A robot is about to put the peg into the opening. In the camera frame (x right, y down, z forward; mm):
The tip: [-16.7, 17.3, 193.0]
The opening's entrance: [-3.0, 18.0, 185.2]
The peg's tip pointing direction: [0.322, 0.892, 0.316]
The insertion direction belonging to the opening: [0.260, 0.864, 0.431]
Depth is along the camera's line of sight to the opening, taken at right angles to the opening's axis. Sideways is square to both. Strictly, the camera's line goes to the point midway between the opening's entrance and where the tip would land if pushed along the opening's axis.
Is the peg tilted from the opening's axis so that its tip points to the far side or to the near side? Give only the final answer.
Near side

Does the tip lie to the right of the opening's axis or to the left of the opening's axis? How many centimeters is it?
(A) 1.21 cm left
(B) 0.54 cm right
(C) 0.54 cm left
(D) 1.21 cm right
A

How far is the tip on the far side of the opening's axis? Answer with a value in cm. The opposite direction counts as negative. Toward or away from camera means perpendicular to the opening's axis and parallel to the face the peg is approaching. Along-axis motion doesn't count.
+1.02

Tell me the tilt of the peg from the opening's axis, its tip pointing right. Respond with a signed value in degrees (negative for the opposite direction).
+2
